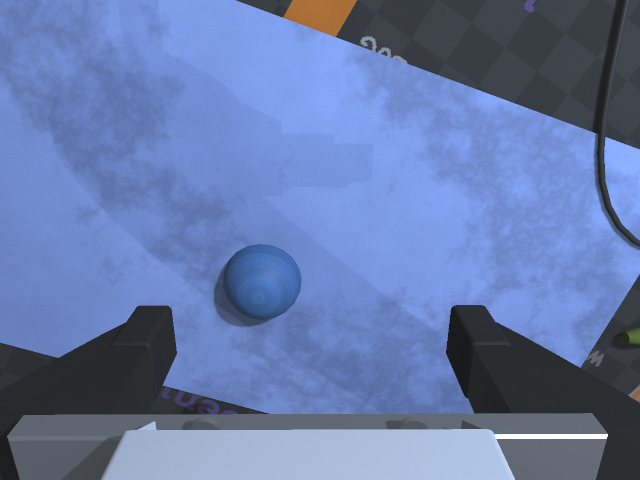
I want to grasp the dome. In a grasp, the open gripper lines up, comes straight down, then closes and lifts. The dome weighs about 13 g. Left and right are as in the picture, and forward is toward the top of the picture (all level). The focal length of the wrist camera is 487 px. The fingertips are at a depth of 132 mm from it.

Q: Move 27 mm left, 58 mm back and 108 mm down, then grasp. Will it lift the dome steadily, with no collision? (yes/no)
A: no

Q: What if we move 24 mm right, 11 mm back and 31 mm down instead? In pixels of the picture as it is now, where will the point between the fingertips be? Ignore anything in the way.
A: (382, 309)

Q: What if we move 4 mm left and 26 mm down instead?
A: (301, 287)

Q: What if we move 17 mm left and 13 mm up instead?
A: (243, 359)

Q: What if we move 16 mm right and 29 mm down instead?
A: (361, 283)
